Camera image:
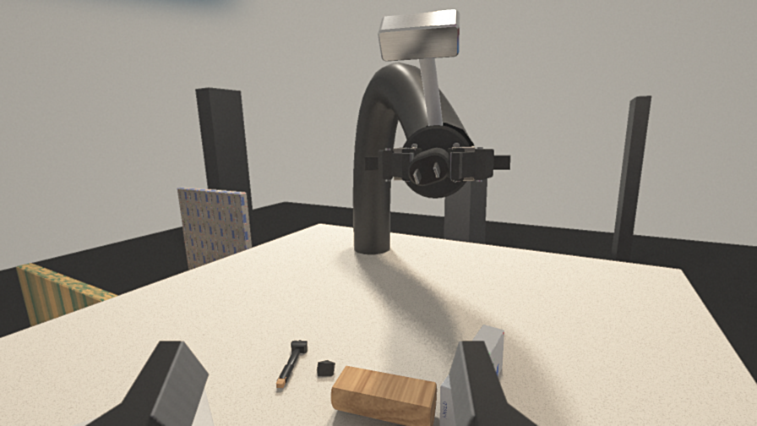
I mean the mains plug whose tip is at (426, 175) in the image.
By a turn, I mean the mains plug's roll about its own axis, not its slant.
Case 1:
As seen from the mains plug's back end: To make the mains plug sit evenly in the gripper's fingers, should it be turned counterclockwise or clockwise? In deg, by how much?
counterclockwise, 18°
